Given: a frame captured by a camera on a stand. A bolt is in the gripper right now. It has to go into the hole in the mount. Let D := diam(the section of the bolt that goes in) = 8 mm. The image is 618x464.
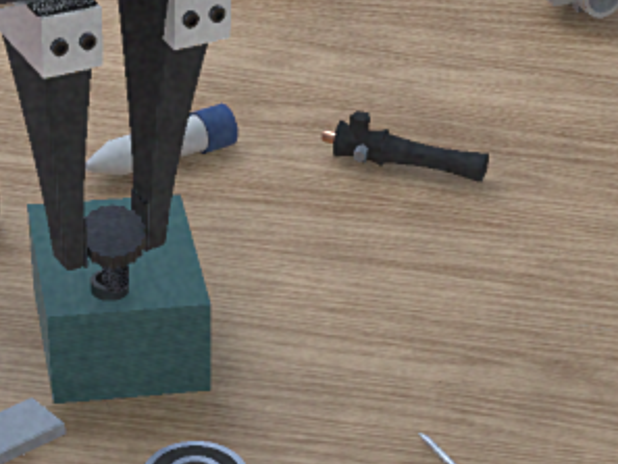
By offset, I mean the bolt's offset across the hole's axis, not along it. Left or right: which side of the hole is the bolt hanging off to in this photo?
right
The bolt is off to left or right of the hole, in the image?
Right
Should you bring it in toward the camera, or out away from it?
Out away from it
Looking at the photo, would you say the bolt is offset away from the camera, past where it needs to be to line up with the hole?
No
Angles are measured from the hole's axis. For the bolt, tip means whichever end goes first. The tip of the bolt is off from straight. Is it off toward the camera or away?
away
